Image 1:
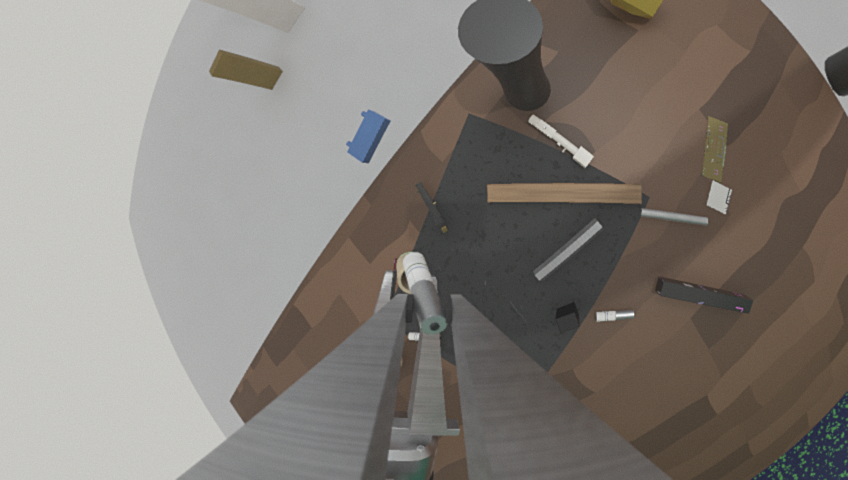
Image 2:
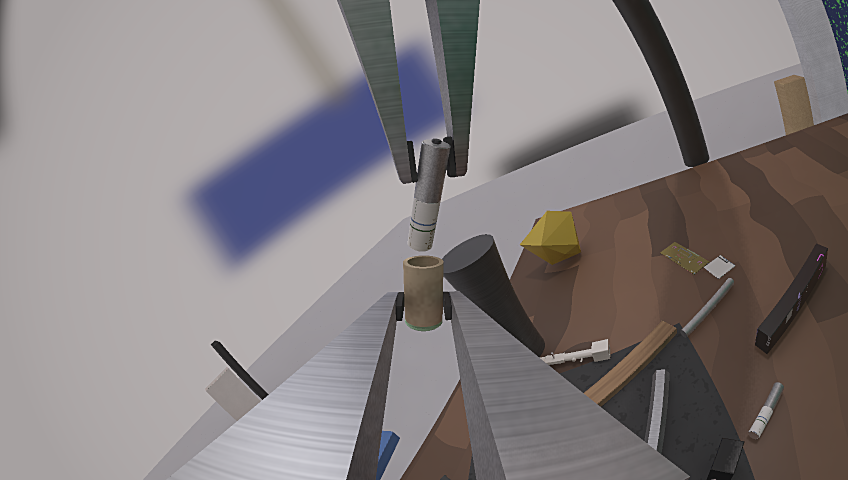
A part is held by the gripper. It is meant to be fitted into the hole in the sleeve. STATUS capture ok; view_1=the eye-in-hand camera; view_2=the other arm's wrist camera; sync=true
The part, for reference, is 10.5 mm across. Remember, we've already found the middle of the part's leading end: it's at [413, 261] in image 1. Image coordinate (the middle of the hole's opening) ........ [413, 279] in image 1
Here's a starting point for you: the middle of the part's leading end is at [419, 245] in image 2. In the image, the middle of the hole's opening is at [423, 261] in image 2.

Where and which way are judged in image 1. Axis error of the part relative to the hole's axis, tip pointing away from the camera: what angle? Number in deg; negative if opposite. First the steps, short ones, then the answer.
If it were straight, the part would be seen about 15° from end-on
It's seen about 35° from end-on
Its tail end leans 35 - 15 = 20° away from the camera, so its tip points towards the camera
=> -20

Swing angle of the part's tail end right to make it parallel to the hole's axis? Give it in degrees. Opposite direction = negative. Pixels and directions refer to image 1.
-2

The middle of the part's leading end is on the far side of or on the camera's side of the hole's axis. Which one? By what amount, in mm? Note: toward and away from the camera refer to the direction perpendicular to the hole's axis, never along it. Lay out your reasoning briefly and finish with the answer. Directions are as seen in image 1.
Image 1: tip at [413, 261], hole at [413, 279]
Image 2: tip at [419, 245], hole at [423, 261]
Let g be the gap along the axis, d the offset away from image 1's camera, and s the offset to the right in image 1
s ≈ 2.3 mm
In image 1 it looks -8.4 mm out along the axis: 0.31 g + 0.95 d - 0.02 s = -8.4
In image 2 it looks 7.0 mm out along the axis: 0.95 g - 0.3 d + 0.11 s = 7.0
Solving: g = 3.9 mm, d = -10.1 mm
=> 10.1 mm to the camera's side
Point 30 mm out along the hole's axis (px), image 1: [418, 301]
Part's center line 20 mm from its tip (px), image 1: [421, 286]
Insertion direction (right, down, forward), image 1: [-0.10, -0.18, 0.98]
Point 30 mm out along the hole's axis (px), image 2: [422, 184]
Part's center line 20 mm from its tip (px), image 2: [426, 202]
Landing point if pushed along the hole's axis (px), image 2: [419, 253]
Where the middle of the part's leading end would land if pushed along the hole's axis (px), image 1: [413, 259]

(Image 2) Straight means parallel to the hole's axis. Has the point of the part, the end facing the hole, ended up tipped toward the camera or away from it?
Away from it

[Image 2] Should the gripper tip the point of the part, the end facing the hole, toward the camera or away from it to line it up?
Toward the camera
